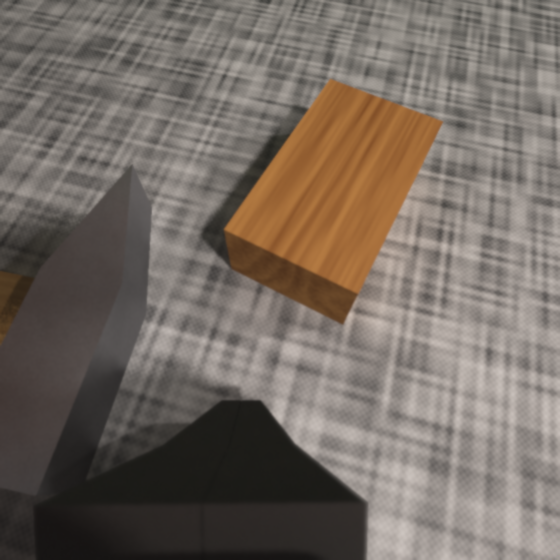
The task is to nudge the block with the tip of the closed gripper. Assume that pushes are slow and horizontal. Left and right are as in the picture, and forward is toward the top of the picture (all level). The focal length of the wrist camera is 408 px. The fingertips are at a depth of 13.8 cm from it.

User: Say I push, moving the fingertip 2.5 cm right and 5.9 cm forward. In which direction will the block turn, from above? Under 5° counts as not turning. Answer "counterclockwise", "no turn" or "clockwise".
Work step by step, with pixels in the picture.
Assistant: The push goes from (241, 415) to (309, 261).
In the picture, it goes mostly up.
The center of mass is at (336, 196).
The push's line passes through the center of mass.
Pushing up, through the center of mass, slides it with almost no turn.
Answer: no turn
